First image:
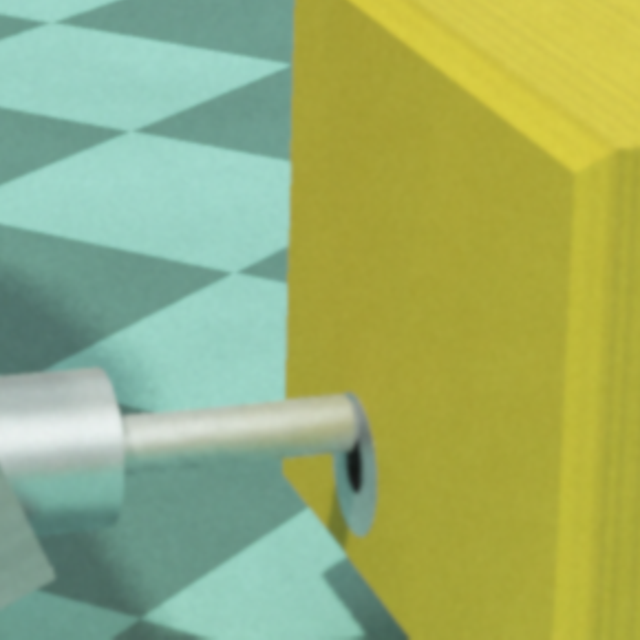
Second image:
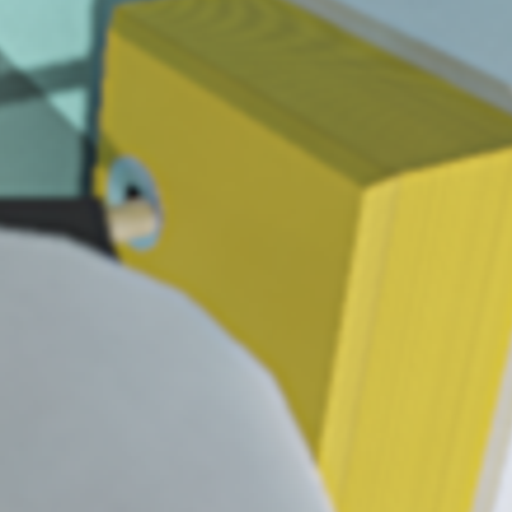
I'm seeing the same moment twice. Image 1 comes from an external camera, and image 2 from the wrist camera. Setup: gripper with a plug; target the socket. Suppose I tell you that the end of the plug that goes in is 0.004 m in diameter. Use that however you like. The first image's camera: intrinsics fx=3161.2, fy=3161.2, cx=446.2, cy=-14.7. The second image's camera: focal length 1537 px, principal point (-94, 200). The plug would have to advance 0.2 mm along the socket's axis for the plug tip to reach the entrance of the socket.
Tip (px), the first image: (353, 422)
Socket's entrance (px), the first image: (354, 464)
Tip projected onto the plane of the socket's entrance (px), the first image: (355, 422)
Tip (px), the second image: (149, 215)
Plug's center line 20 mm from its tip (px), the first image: (75, 450)
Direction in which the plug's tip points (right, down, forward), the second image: [0.90, -0.20, 0.38]

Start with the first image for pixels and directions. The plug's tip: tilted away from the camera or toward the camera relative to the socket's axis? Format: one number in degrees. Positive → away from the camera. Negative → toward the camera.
0
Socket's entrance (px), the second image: (134, 202)
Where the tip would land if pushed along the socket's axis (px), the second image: (151, 214)

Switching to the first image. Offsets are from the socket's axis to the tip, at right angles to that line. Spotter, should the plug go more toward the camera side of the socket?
No

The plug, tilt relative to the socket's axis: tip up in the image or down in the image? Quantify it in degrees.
0°

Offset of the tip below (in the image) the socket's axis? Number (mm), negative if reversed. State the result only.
-3

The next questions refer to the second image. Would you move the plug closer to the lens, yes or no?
No

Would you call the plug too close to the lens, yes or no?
Yes
